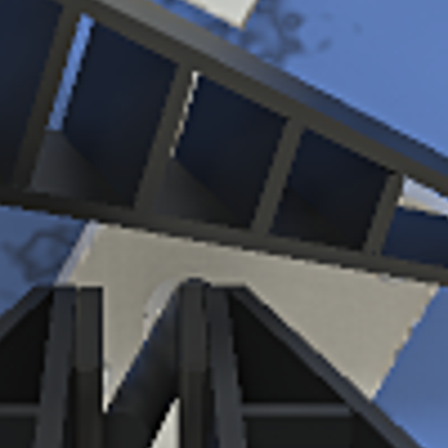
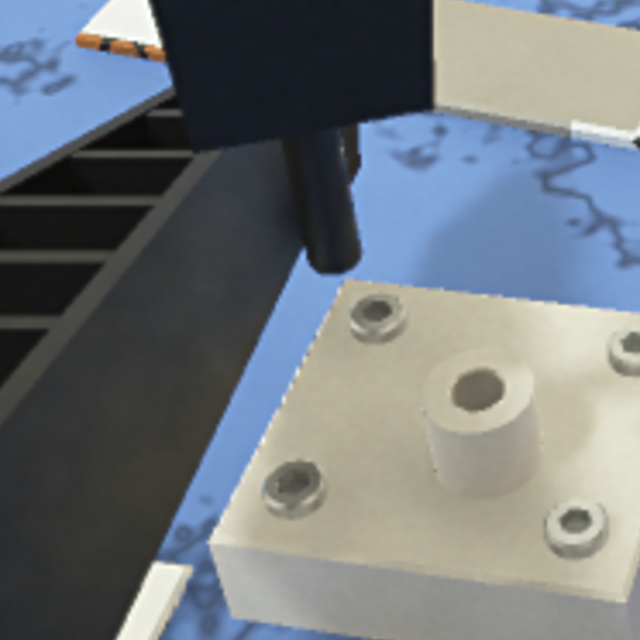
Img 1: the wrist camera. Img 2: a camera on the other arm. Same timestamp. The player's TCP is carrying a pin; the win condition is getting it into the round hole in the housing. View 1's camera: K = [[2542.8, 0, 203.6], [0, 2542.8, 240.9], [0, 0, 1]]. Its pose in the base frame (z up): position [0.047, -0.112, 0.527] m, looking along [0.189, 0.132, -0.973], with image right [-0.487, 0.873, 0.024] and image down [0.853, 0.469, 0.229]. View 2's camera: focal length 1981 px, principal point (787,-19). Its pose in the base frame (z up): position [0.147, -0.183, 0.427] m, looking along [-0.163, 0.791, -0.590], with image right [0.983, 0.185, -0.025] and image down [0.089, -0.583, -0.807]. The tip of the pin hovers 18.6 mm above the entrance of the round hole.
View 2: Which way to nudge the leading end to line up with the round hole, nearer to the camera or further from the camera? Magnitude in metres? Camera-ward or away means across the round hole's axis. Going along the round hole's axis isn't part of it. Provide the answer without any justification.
0.0007 m further
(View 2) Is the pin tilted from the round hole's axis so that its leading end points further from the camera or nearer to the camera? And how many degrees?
9° further
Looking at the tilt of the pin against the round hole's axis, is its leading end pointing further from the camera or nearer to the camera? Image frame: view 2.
Further
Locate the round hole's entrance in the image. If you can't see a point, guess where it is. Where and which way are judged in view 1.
(195,343)
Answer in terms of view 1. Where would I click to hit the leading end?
(195,301)
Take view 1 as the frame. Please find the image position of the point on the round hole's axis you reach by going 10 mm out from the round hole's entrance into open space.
(197,374)
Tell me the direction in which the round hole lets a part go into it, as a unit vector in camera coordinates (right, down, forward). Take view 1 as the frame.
[-0.02, -0.23, 0.97]
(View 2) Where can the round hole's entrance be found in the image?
(477,389)
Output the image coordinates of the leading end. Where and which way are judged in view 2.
(334,254)
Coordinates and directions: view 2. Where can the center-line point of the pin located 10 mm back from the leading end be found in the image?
(317,169)
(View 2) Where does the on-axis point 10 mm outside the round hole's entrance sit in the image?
(462,303)
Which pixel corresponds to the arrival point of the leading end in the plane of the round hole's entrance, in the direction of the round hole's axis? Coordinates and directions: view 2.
(371,420)
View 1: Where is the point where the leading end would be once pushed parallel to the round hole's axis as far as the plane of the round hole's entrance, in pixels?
(191,249)
